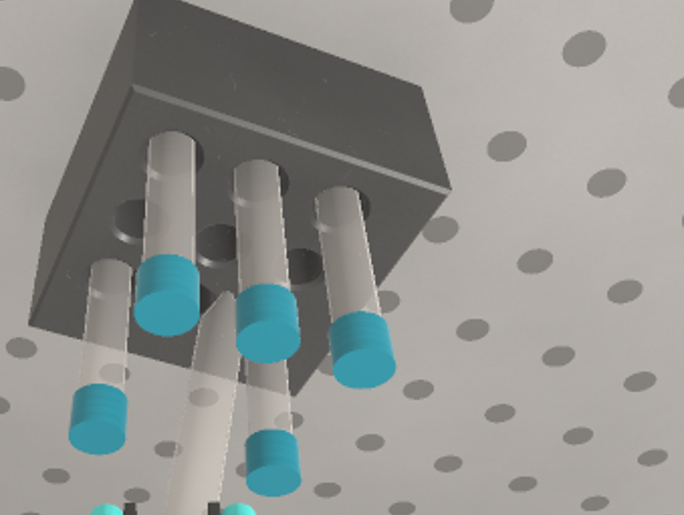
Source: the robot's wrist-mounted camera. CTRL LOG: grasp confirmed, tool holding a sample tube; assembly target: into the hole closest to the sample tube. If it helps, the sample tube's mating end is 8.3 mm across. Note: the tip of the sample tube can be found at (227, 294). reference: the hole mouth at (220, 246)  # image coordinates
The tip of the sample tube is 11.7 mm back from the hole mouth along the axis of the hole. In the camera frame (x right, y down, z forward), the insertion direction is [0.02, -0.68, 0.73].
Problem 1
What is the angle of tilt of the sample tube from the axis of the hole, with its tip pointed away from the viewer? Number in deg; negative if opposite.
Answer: -2
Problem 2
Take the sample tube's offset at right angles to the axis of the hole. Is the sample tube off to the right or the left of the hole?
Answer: It's off to the right.
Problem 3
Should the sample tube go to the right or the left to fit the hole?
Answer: It should go to the left.
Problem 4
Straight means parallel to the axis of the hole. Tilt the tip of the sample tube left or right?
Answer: Left
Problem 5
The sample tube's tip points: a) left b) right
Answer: b
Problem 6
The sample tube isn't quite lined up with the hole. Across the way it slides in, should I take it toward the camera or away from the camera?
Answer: toward
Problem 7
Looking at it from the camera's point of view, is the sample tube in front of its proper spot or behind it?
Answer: behind
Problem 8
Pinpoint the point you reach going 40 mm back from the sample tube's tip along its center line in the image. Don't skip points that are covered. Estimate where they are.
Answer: (195, 479)
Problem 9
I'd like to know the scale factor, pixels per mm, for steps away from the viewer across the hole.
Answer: 3.8
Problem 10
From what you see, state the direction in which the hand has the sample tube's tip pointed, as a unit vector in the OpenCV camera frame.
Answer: [0.17, -0.70, 0.69]
